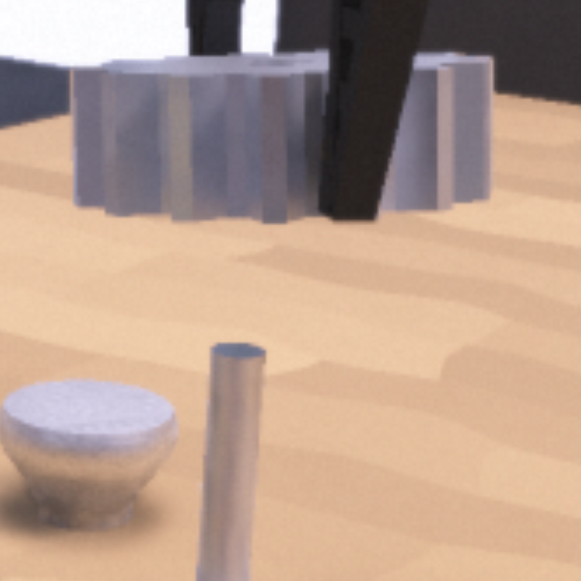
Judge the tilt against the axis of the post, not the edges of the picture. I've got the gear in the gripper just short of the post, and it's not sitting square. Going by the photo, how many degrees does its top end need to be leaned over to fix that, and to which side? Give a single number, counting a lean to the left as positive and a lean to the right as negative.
-5°

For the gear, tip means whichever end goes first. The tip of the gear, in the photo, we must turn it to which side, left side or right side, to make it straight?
left

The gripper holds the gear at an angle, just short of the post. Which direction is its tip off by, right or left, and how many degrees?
Right, 5 degrees

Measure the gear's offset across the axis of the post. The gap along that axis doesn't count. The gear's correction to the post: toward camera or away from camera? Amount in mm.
Away from camera, 3 mm.

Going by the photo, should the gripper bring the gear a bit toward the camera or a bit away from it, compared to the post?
A bit away from the camera, 3 mm.

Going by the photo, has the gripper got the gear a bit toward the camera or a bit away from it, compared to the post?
A bit toward the camera, 3 mm.

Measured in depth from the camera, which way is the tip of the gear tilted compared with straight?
Toward the camera

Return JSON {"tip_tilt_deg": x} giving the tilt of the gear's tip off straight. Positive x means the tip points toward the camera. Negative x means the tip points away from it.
{"tip_tilt_deg": 5}

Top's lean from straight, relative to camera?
5° away from the camera.

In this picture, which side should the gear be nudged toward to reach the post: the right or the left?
It should be nudged toward the left.
